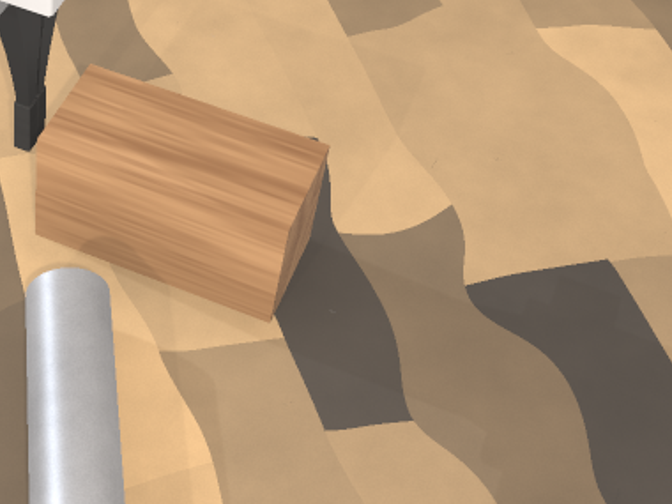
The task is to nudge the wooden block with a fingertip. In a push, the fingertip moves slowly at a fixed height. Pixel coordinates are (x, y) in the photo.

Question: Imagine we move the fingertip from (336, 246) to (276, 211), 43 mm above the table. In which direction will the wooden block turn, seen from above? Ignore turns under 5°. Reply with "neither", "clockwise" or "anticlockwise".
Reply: neither
